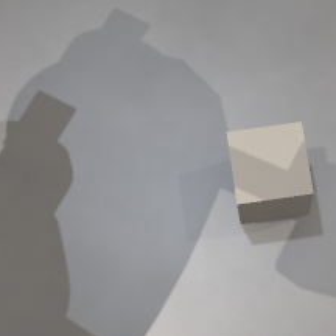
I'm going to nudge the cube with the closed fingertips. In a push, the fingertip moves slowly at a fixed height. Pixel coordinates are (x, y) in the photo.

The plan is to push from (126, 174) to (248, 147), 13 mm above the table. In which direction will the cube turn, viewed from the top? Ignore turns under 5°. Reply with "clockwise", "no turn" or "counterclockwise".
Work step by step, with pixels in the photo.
In the photo, it goes mostly right.
The center of mass is at (269, 175).
The push's line passes above the center of mass.
Pushing right, above the center of mass, turns it clockwise.
Answer: clockwise
